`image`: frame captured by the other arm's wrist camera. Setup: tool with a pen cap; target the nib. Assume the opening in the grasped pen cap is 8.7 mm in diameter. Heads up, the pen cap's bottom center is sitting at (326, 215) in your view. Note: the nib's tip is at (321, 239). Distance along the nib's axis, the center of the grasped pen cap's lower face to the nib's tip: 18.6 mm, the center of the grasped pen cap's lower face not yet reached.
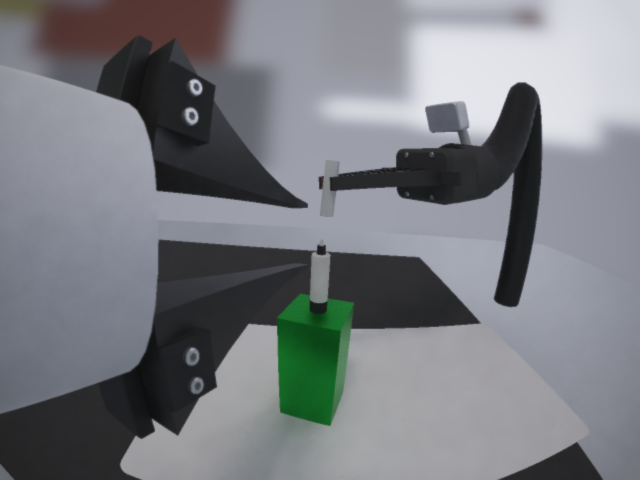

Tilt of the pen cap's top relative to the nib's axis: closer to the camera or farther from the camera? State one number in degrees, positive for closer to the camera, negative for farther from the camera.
0
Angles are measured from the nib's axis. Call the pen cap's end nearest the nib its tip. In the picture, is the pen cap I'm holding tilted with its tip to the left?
Yes
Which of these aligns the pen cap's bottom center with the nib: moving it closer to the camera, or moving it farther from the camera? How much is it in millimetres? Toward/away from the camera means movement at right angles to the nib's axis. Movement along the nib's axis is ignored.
Can't tell exactly from this view: somewhere between 14.0 mm closer and 2.0 mm farther. A closer look or another angle would help.
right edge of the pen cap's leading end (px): (333, 216)
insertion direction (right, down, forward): [-0.05, 0.97, 0.22]
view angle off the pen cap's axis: 82°
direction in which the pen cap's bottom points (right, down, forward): [-0.11, 0.97, 0.22]
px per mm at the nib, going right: 1.2
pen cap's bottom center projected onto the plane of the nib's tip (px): (325, 238)
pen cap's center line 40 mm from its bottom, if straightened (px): (329, 165)
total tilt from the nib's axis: 3°
